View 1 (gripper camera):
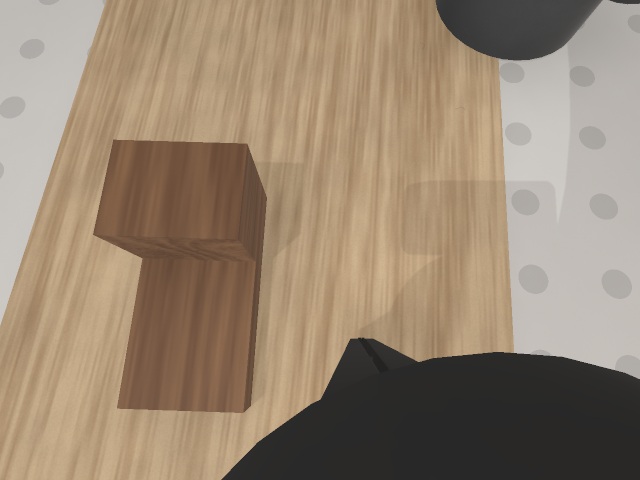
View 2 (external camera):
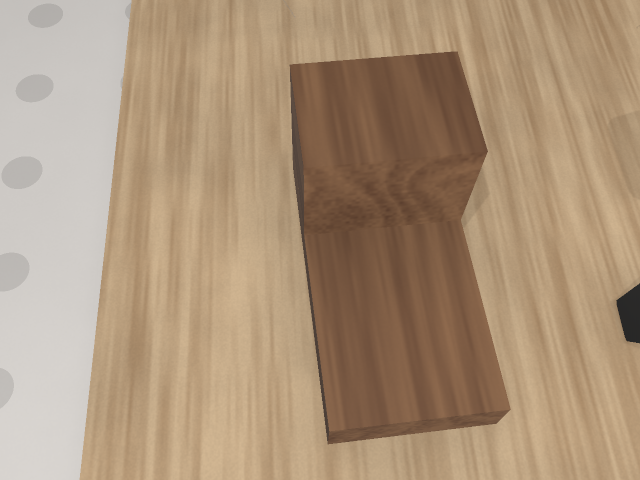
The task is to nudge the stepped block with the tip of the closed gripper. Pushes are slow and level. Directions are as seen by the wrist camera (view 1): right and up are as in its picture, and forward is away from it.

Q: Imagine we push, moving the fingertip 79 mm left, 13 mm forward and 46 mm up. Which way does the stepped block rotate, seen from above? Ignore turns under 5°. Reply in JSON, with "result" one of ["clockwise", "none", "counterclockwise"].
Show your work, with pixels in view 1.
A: The push goes from (361, 351) to (194, 247).
In view 1, it goes mostly left.
The center of mass is at (196, 253). Projected to the push's height, it's at (204, 259).
The push's line passes through the center of mass.
Pushing left, through the center of mass, slides it with almost no turn.
Answer: {"result": "none"}
